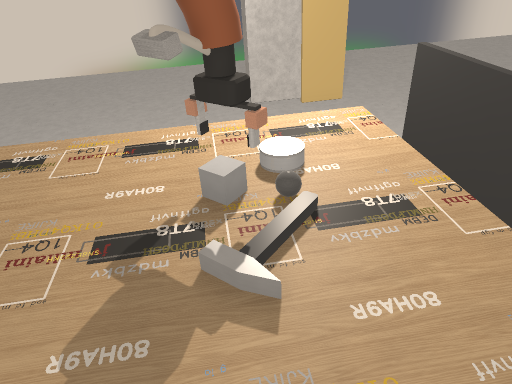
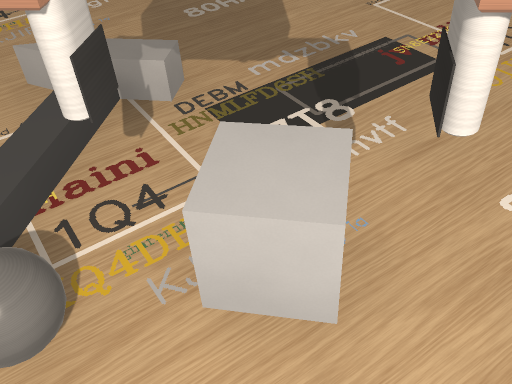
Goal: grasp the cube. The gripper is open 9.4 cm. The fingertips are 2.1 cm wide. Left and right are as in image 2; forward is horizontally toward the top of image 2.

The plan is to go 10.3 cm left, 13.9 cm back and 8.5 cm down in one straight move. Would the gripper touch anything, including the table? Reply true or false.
true
